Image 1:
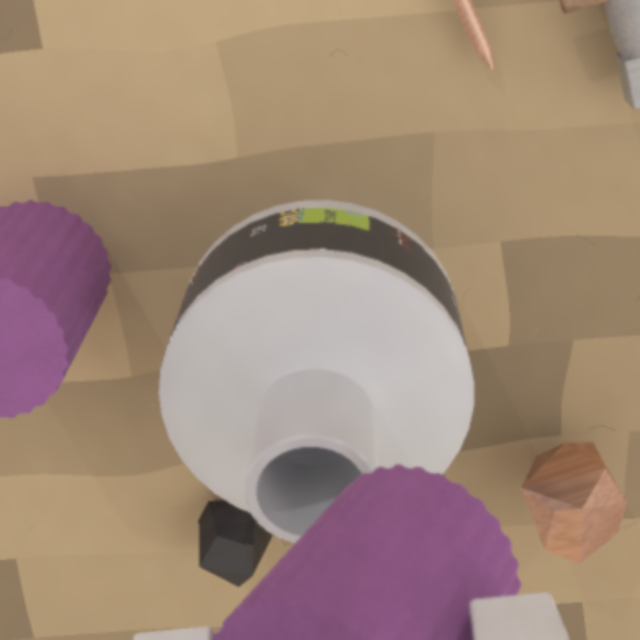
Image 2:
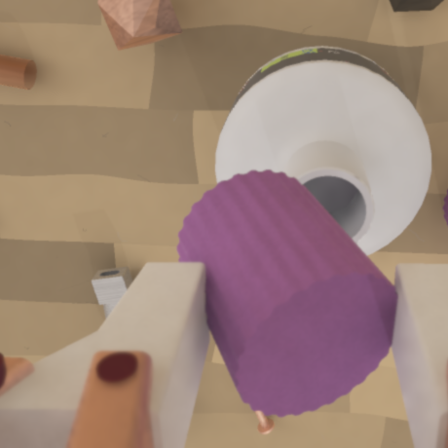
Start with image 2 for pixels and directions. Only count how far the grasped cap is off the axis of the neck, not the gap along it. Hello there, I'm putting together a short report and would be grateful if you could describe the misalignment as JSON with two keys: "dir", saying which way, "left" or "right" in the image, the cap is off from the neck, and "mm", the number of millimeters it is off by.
{"dir": "left", "mm": 15.9}
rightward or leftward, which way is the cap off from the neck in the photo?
leftward
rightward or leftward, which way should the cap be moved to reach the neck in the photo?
rightward
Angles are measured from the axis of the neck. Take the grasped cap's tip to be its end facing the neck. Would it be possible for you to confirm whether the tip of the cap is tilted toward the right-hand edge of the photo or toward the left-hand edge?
It is tilted toward the left-hand edge.
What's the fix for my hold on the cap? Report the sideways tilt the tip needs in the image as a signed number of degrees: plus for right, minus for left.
26°
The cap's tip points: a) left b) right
a
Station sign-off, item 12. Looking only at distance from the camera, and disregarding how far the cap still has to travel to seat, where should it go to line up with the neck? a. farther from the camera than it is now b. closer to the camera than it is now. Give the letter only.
a
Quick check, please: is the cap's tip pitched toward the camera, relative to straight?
Yes
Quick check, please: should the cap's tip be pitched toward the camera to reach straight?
No
